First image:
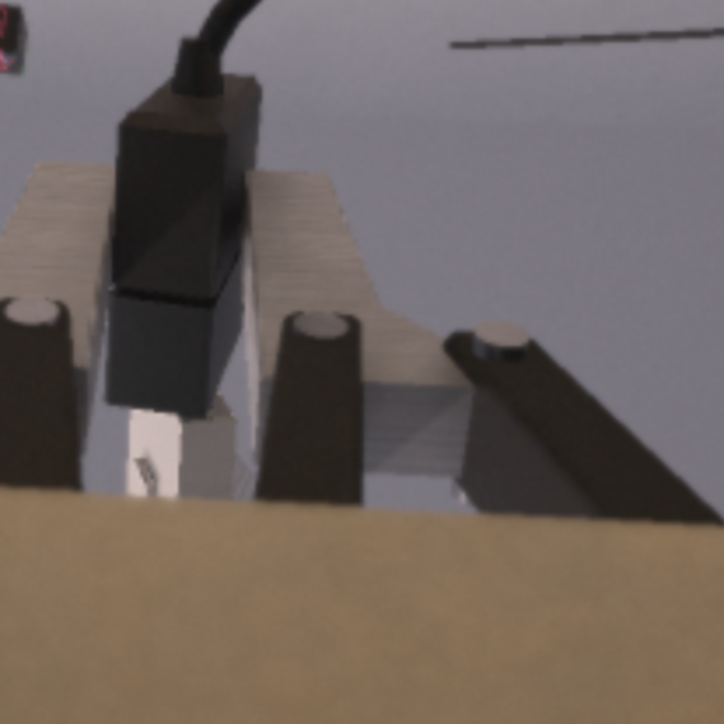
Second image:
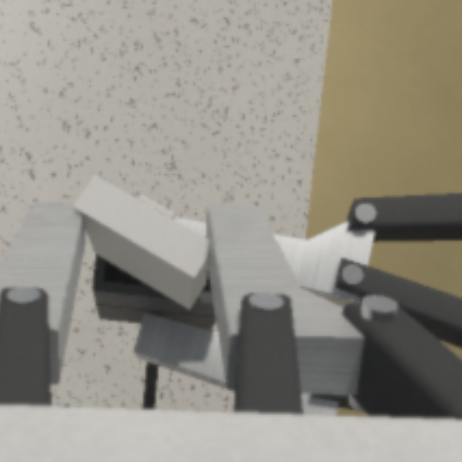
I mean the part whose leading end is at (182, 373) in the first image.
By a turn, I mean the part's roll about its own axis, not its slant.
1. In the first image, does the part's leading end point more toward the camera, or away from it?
toward
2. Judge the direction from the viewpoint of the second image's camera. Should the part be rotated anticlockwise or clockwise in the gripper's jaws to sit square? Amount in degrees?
31° anticlockwise
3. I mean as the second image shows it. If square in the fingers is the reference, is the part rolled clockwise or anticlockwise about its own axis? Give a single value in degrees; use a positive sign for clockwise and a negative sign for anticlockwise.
31
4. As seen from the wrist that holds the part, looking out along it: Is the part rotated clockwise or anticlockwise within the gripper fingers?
clockwise
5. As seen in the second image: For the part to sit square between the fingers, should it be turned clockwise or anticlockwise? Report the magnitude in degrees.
31° anticlockwise
